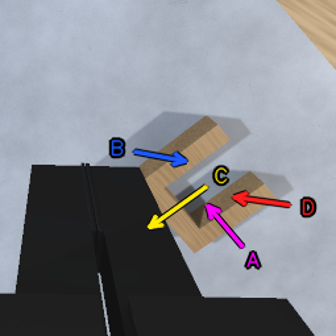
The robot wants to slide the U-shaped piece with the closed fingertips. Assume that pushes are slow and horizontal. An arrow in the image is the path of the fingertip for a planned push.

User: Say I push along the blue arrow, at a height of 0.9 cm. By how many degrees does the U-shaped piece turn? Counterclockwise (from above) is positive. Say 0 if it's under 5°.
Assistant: -23
